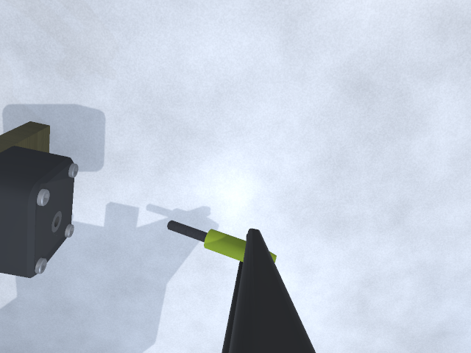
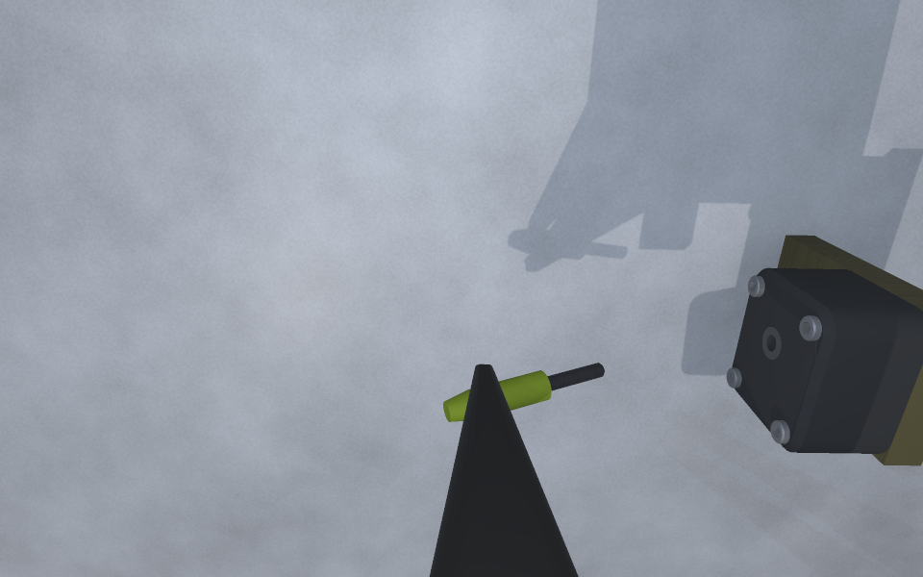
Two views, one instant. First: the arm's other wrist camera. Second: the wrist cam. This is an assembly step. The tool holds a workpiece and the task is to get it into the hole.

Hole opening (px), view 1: (56, 221)
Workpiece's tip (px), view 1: (169, 224)
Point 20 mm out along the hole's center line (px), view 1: (106, 231)
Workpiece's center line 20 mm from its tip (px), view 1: (213, 240)
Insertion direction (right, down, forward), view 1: [-0.97, -0.21, -0.08]
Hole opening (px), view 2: (771, 343)
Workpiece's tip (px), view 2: (601, 369)
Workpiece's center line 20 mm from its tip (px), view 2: (537, 386)
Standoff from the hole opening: 45 mm
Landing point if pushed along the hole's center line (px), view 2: (763, 371)
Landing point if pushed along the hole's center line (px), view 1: (57, 202)
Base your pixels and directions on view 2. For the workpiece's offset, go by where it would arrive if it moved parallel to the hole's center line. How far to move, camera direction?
4 mm toward the camera.
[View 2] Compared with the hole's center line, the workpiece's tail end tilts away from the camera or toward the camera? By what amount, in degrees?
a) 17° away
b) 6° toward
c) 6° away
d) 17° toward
d
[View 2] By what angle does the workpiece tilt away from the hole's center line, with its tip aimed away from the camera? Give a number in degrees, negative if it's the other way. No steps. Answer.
17
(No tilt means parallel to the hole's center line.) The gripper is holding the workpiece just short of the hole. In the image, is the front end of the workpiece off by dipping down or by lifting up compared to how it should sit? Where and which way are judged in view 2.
up
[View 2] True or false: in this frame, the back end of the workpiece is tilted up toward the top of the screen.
False
